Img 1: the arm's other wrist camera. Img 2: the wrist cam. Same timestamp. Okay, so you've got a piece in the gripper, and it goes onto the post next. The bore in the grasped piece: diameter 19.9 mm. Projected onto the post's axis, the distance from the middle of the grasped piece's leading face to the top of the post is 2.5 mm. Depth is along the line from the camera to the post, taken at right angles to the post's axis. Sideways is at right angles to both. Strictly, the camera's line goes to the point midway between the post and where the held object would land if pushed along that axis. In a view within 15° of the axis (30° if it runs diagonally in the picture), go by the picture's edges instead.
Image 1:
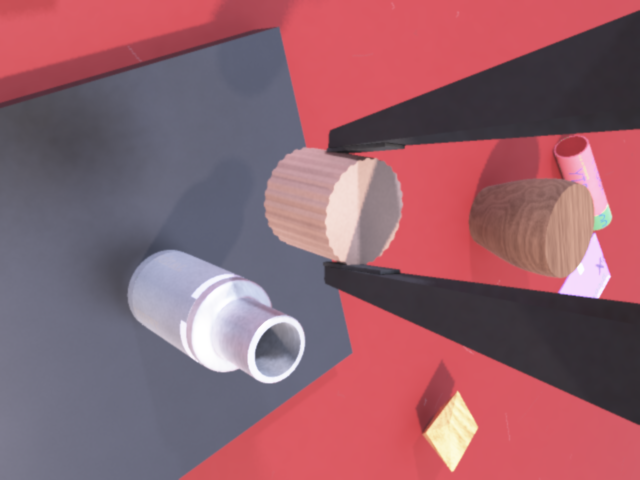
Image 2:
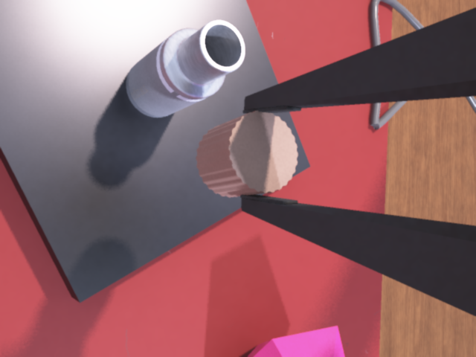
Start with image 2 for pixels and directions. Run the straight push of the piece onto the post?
Not yet. Swing the piece's tail end 2.1° down in the image, pivoting on its leading end. Shift the piece 37.9 mm up in the image and 17.7 mm farther from the camera. Then slide it straight on.
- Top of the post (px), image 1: (278, 349)
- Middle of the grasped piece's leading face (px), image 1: (304, 197)
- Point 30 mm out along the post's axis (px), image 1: (354, 391)
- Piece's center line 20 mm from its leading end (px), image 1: (359, 211)
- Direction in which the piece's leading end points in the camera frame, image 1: [-0.66, -0.21, 0.72]
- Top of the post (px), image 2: (223, 45)
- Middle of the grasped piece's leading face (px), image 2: (229, 160)
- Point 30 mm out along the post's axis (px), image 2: (273, 14)
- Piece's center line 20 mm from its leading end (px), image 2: (260, 152)
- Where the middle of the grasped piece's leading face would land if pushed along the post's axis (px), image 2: (225, 161)
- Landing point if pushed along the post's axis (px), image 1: (298, 195)

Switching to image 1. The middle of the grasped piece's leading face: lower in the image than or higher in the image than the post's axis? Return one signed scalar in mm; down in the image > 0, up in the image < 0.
-39.9
